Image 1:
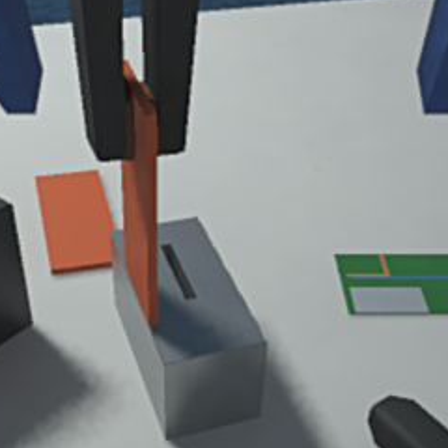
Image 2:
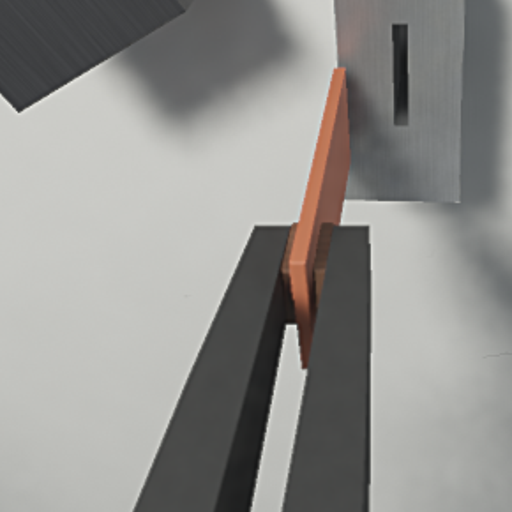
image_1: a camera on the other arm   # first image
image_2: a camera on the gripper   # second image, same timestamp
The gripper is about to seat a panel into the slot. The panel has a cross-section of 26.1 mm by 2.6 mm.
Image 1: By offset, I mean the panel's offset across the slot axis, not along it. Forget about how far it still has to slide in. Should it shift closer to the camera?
No
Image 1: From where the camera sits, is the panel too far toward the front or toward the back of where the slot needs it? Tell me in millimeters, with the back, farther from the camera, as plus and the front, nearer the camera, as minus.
-12.7 mm
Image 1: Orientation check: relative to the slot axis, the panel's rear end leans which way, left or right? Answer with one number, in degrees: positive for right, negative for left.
+1
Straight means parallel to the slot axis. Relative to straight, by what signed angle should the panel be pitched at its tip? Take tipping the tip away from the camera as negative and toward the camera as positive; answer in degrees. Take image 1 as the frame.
+2°
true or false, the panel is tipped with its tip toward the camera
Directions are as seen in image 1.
false
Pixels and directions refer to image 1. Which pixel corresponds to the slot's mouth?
(177, 270)
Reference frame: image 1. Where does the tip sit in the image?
(140, 293)
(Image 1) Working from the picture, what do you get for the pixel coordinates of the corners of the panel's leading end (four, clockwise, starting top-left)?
(124, 265), (133, 263), (157, 324), (148, 326)
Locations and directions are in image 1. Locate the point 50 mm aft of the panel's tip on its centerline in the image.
(137, 137)
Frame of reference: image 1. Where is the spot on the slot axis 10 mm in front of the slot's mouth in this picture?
(177, 243)
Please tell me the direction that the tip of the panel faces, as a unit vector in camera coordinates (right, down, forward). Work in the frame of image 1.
[-0.06, 0.73, 0.68]
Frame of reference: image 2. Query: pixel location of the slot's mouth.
(400, 76)
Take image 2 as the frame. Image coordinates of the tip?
(342, 115)
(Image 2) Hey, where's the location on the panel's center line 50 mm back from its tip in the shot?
(313, 264)
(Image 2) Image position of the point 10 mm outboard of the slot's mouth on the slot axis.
(398, 98)
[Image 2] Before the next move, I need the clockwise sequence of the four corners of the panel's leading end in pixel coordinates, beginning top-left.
(333, 67), (345, 67), (350, 160), (339, 160)
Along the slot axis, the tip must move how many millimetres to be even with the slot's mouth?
2.1 mm
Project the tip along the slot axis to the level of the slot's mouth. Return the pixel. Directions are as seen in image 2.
(343, 110)
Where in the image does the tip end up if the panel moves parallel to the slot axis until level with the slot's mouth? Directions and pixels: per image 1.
(141, 299)
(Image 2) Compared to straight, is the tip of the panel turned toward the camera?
Yes
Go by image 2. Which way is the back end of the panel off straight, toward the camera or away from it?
Away from the camera, by 2°.
